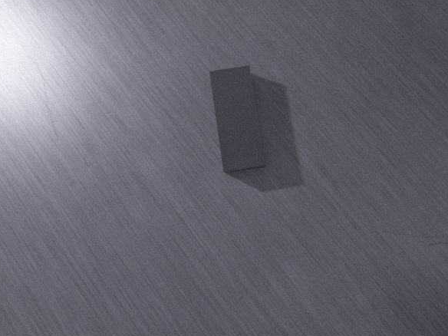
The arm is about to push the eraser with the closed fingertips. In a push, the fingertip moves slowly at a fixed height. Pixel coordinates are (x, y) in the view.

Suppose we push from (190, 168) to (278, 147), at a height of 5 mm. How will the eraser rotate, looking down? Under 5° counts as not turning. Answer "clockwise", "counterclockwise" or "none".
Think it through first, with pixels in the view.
In the view, it goes mostly right.
The center of mass is at (237, 119).
The push's line passes below the center of mass.
Pushing right, below the center of mass, turns it counterclockwise.
Answer: counterclockwise
